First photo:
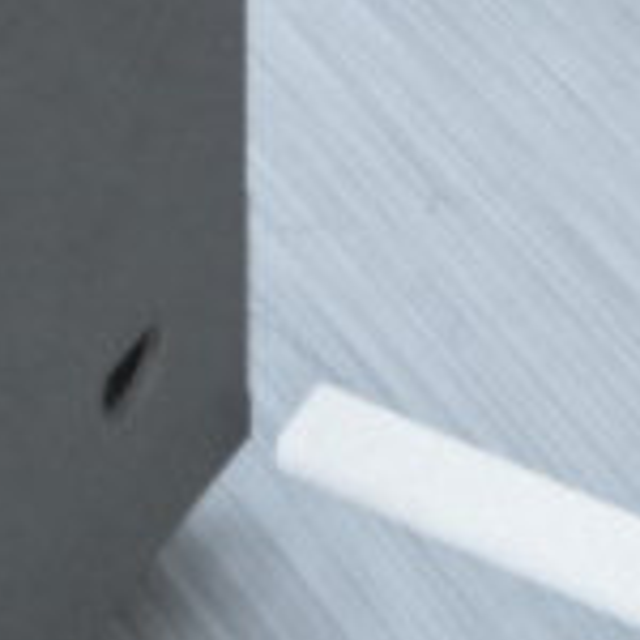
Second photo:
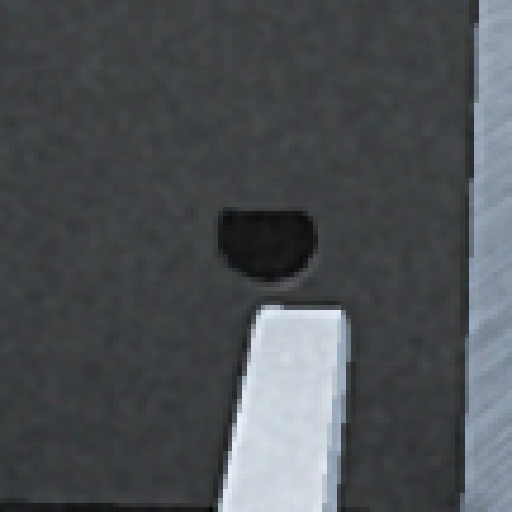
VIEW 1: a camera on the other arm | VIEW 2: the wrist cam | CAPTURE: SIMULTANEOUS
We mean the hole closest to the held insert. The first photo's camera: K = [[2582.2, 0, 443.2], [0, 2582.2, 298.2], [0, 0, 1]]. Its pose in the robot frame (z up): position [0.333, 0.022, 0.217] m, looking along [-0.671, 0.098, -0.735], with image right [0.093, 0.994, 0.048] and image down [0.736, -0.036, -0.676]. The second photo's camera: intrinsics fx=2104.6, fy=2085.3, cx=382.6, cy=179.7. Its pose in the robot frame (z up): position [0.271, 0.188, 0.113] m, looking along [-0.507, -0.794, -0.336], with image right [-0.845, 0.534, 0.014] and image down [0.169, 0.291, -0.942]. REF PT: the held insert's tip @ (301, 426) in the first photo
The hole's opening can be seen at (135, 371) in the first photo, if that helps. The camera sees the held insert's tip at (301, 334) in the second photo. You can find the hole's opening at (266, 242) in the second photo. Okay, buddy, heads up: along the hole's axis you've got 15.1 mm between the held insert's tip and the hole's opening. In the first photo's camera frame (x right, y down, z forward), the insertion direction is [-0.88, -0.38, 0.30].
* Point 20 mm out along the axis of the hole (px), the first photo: (322, 458)
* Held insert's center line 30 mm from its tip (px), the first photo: (594, 553)
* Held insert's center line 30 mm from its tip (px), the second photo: (282, 479)
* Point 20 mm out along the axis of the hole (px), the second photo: (248, 321)
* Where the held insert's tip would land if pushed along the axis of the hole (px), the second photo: (312, 273)
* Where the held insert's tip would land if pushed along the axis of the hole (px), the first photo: (163, 362)

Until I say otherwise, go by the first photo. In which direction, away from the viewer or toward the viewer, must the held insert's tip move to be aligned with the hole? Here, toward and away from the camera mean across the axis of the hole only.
Toward
